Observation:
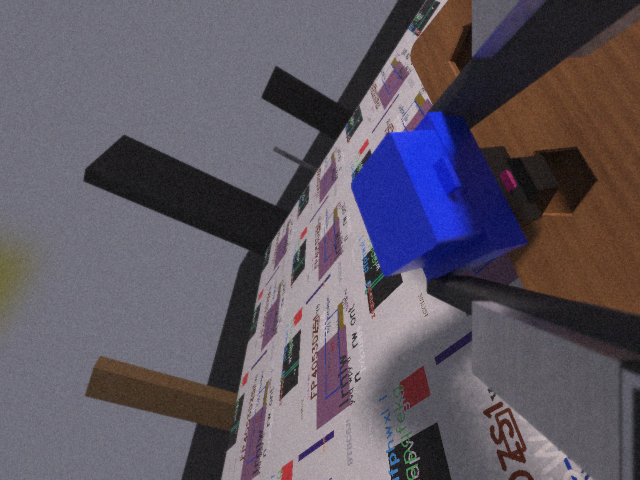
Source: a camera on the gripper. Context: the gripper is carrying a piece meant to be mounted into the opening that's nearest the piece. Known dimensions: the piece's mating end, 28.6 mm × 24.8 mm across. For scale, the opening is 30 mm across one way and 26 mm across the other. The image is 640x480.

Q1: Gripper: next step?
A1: Swing the piece's tail end 5.6° up in the image and 9.7° towards the camera, pivoting on its tip. Move the piece 1.5 mm up in the image and 6.4 mm towards the camera. Then push it straight in.

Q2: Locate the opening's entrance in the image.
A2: [552, 182]

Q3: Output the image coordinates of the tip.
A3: [526, 186]

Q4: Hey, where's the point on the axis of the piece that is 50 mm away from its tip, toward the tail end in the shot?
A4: [434, 201]

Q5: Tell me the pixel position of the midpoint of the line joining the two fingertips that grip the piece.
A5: [448, 202]

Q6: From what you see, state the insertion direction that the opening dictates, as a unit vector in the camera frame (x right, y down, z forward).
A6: [0.83, -0.09, 0.55]

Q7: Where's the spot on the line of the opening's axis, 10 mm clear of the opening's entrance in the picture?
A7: [540, 182]

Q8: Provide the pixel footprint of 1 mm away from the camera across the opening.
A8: 2.6

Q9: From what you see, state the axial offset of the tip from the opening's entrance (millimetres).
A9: 7.8 mm

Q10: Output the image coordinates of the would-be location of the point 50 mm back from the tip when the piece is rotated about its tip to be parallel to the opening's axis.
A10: [452, 188]

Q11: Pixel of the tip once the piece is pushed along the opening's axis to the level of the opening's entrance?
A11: [536, 186]
